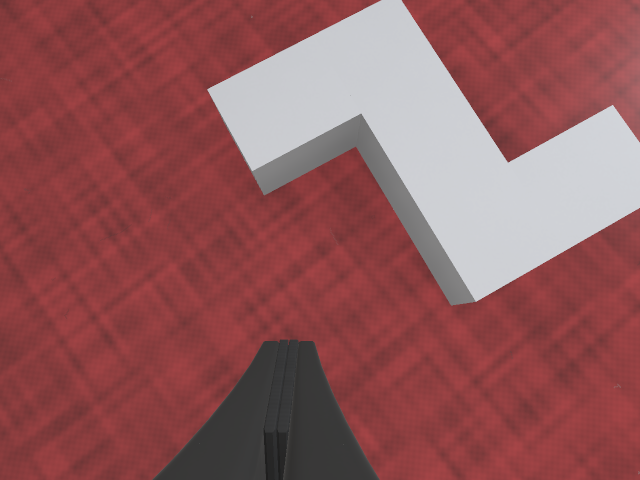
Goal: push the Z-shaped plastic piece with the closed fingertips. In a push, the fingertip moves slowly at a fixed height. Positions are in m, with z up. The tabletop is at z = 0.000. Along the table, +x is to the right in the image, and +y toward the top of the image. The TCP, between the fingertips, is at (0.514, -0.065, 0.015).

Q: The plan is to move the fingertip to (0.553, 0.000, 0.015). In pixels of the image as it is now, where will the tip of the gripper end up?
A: (426, 134)

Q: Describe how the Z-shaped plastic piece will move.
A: It slides along with almost no turn.
